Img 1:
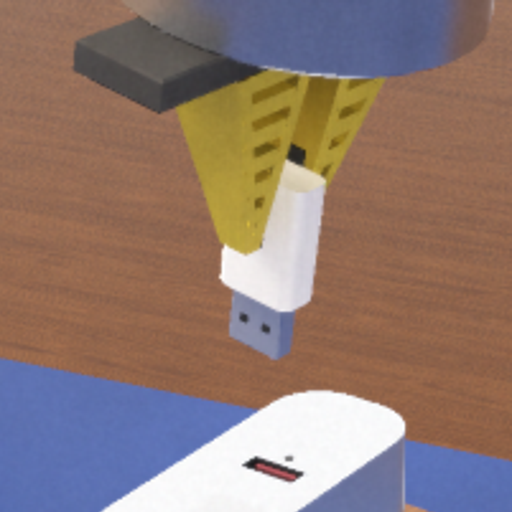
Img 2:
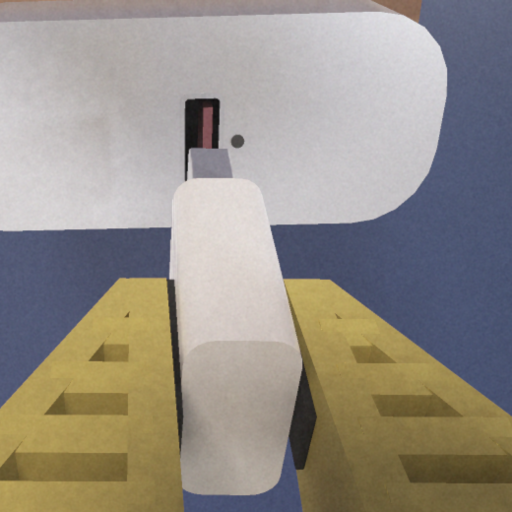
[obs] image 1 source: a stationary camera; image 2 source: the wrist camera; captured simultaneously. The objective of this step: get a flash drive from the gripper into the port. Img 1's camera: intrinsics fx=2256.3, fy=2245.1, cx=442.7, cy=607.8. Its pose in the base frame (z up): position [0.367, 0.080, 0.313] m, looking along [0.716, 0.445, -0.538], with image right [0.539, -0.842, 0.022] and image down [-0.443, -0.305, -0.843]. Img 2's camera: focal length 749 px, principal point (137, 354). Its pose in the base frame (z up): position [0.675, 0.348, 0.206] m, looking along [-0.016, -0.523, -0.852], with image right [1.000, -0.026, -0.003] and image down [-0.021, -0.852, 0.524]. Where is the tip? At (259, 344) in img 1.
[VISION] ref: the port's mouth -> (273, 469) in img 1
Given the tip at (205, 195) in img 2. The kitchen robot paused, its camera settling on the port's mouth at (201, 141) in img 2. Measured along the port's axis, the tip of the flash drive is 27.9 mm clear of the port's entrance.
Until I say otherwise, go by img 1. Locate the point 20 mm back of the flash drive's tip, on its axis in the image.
(269, 253)
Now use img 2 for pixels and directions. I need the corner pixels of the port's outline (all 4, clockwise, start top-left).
(184, 98), (220, 97), (217, 182), (184, 183)
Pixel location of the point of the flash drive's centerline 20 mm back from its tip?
(218, 295)
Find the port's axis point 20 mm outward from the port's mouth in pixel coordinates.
(212, 185)
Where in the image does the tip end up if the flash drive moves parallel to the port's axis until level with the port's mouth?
(191, 131)
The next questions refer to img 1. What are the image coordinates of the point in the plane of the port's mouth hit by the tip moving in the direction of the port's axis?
(262, 470)
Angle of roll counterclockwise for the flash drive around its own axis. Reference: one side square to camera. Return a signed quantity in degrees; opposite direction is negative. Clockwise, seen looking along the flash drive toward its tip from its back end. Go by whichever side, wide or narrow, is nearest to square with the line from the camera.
-35
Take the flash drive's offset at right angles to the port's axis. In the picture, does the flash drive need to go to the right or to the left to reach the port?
It needs to go to the right.
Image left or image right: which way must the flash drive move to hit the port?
Image right
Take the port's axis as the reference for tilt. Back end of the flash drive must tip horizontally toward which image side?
Left
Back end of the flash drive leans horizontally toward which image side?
Right
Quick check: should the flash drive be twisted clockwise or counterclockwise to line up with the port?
counterclockwise
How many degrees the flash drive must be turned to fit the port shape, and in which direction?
2° counterclockwise
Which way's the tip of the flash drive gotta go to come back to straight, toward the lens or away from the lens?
Toward
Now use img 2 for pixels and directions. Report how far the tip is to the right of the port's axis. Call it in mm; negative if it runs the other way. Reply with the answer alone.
-1.1
